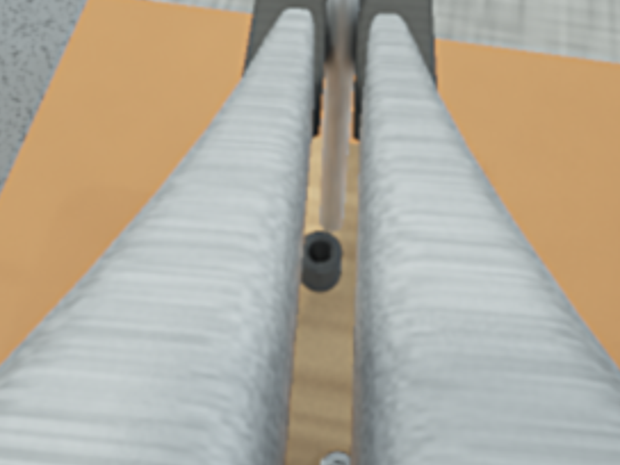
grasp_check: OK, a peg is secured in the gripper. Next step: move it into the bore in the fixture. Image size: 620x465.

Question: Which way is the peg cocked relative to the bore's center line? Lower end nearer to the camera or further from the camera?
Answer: nearer

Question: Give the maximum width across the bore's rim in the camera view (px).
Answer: 25

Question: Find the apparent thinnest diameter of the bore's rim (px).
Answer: 23

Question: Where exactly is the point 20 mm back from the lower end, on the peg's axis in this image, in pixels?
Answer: (335, 146)

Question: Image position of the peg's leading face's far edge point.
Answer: (331, 210)

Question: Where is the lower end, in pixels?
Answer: (331, 221)

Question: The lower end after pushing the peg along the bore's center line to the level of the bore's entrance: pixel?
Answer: (330, 240)

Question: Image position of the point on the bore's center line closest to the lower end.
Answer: (320, 231)

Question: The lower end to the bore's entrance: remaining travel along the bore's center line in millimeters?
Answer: 6.8 mm

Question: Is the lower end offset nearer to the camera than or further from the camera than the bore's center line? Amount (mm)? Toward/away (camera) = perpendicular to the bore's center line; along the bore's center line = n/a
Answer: 1.9 mm further

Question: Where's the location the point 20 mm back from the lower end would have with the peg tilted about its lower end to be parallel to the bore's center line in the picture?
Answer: (334, 157)

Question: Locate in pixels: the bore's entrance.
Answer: (320, 250)
